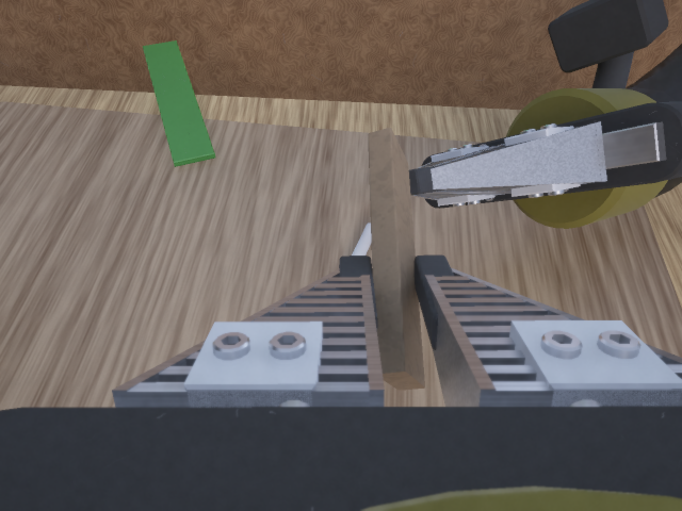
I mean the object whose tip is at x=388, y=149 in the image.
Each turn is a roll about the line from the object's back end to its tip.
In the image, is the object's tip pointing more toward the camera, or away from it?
away
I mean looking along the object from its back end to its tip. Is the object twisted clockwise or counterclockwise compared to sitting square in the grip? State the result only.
counterclockwise
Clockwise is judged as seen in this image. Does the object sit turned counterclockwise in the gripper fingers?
yes
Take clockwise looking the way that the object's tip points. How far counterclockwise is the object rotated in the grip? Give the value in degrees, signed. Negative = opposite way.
+21
